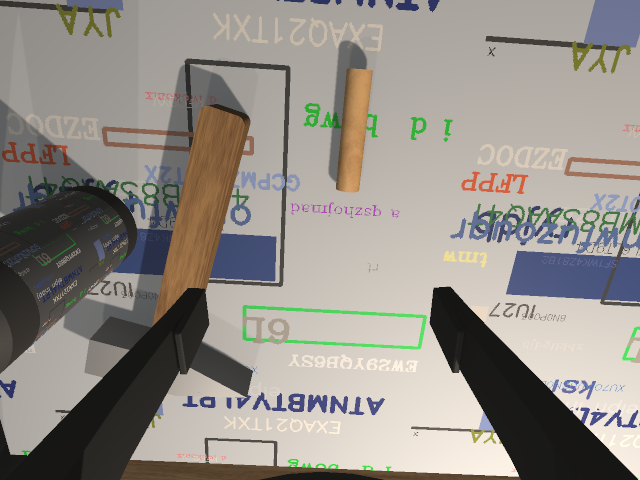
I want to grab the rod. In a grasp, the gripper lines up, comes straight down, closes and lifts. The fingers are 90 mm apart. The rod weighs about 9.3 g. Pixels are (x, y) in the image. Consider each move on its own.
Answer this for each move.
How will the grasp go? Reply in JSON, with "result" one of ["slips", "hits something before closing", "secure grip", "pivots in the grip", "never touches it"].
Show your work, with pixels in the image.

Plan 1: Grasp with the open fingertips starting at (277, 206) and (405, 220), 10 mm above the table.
Way in: clear.
Between the pads: nothing. They close 8 mm to the side of it.
Answer: {"result": "never touches it"}

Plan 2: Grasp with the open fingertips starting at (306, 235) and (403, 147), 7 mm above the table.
Way in: clear.
The fingers overlap it by 9 mm from their tips.
They meet a corner or a slope.
That's too steep for friction to hold.
Answer: {"result": "slips"}
